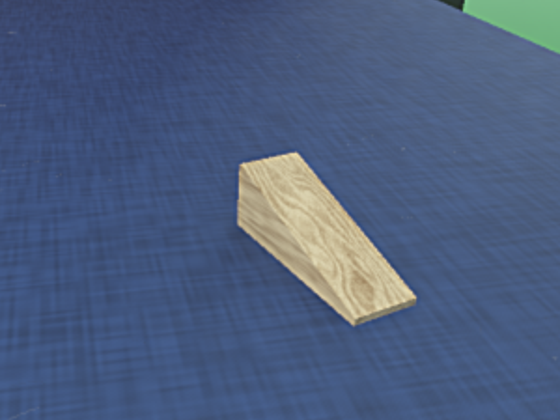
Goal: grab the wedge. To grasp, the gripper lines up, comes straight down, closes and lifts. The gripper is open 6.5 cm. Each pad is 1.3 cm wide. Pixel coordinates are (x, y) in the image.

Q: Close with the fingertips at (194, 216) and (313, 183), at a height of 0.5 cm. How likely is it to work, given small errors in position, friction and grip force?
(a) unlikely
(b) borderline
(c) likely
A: a
